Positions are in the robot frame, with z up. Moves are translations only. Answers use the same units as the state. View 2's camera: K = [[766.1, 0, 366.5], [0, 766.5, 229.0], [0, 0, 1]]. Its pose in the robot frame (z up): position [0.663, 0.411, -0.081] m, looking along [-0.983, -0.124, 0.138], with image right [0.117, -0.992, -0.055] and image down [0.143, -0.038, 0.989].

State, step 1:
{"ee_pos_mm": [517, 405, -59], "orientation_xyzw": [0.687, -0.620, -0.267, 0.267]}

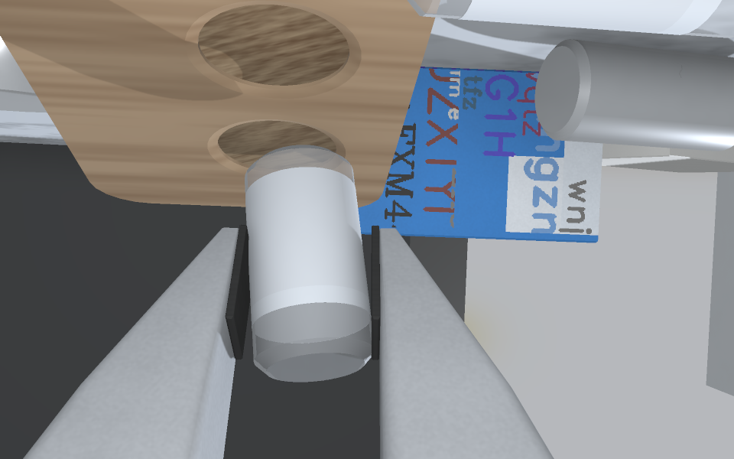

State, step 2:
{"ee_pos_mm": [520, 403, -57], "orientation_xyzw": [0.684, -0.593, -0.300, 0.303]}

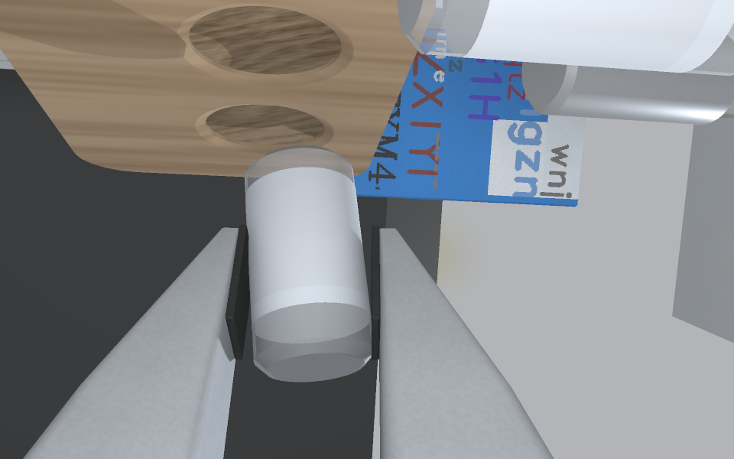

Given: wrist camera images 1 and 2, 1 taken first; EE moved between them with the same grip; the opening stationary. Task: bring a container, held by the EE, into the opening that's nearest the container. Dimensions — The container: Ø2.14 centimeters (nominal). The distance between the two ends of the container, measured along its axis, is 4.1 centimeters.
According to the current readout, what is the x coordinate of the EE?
520 mm

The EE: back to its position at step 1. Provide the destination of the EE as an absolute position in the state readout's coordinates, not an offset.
[517, 405, -59]

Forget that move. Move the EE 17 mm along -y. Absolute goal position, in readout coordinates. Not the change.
[520, 386, -57]
